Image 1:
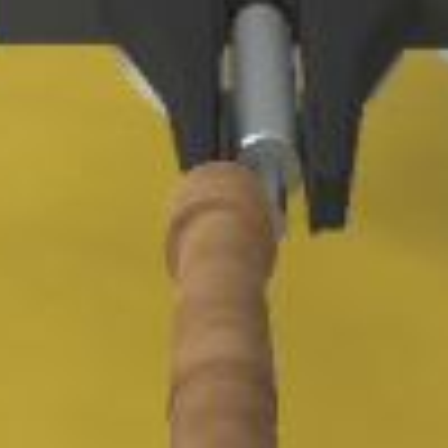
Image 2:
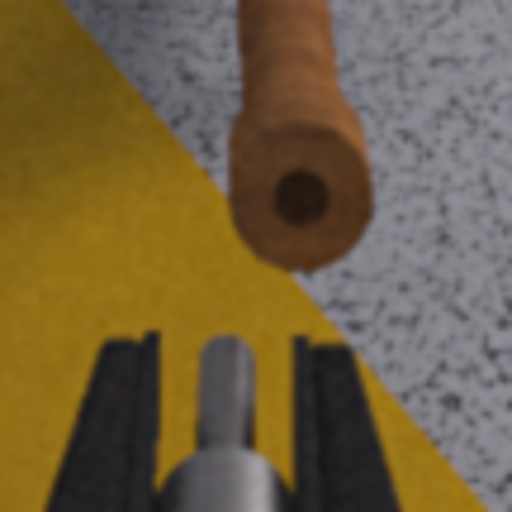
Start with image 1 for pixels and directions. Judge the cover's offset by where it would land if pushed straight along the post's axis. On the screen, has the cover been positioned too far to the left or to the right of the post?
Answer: It has been positioned too far to the left.

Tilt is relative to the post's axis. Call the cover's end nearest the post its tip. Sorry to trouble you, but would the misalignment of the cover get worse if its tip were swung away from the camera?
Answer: No

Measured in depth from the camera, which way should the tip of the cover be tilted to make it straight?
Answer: Away from the camera

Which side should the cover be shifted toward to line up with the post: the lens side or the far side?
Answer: the far side

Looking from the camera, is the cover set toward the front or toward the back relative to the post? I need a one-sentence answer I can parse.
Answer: It is set toward the front.
